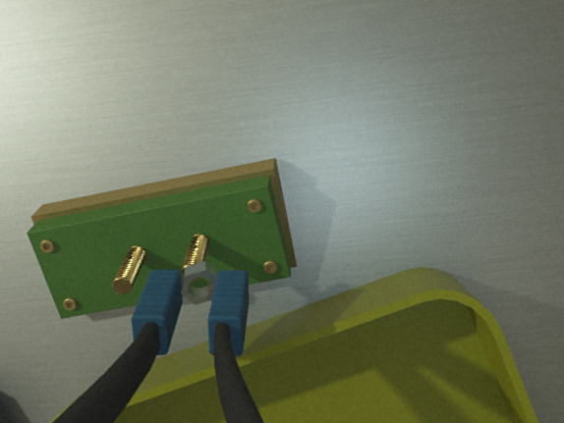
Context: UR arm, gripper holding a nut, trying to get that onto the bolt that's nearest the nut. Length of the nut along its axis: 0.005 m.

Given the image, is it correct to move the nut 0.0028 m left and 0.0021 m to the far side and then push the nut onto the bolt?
No. Swing the nut's rear end 10° left and 4° to the far side, pivoting on its leading end. Then make that move, and push it straight on.
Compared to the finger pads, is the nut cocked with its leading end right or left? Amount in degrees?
11° left
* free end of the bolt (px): [190, 273]
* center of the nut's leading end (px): [199, 277]
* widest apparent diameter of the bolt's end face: 20 px
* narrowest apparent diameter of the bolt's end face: 17 px
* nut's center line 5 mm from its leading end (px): [200, 287]
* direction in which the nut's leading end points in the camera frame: [-0.17, -0.30, 0.94]
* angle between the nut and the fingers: 11°
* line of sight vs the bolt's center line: 33°
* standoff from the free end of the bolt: 0.0039 m
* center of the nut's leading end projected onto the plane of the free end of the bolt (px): [201, 270]
